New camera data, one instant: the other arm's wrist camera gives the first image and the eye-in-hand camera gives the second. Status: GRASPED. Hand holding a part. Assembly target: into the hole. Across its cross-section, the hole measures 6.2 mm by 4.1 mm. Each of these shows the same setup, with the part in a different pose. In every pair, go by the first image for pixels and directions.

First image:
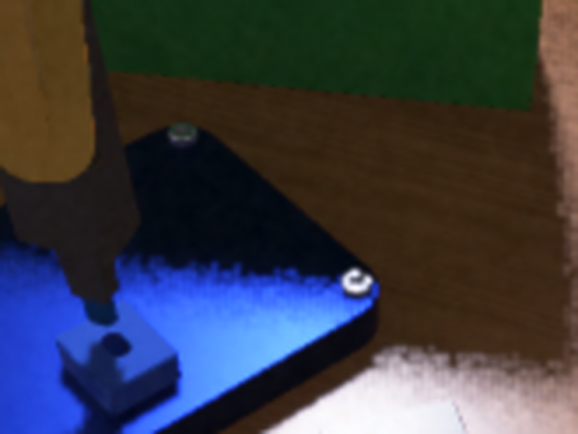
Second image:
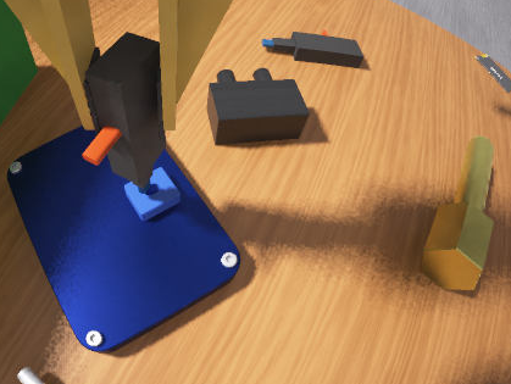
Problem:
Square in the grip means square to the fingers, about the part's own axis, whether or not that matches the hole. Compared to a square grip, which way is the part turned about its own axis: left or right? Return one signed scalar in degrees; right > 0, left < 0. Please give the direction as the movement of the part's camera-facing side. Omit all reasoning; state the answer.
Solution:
-28
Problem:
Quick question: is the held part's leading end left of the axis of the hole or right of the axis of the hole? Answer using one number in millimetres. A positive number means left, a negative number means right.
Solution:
1.2
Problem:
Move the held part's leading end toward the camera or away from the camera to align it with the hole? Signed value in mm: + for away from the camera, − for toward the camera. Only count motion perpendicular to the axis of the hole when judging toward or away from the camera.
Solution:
-2.4
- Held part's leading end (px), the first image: (102, 318)
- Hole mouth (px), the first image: (116, 344)

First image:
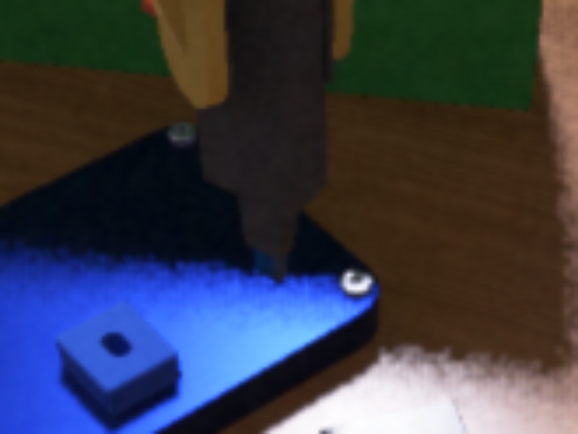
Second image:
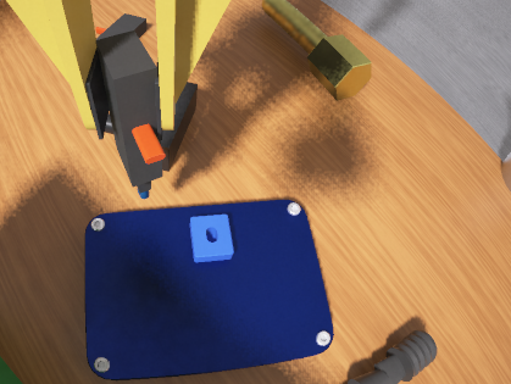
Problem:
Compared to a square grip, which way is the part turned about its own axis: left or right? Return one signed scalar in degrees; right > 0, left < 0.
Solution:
24
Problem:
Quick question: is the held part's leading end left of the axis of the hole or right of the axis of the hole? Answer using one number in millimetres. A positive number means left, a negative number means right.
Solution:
-26.8
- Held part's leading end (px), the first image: (272, 271)
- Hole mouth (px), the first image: (116, 344)
